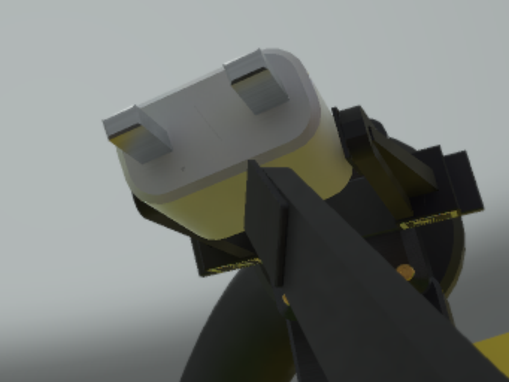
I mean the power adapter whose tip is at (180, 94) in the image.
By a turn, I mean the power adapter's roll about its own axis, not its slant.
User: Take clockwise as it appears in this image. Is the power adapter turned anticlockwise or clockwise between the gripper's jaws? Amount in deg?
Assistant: 7 deg anticlockwise
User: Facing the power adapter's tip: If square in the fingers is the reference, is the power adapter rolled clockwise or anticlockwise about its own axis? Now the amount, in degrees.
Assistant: 7 deg anticlockwise
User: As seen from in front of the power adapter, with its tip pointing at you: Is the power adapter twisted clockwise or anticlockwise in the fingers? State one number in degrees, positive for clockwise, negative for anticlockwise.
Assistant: -7
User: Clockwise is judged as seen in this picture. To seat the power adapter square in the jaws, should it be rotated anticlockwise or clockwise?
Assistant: Clockwise
